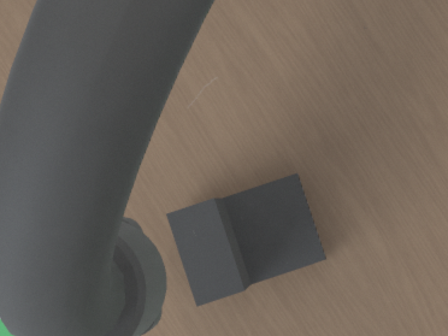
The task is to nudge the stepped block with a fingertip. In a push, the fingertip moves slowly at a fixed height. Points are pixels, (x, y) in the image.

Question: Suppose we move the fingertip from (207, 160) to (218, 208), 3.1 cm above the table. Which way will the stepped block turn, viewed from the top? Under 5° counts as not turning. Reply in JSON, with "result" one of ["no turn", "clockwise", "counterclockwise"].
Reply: {"result": "no turn"}

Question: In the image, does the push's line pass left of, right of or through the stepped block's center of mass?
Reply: Through it

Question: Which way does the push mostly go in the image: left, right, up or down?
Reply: down
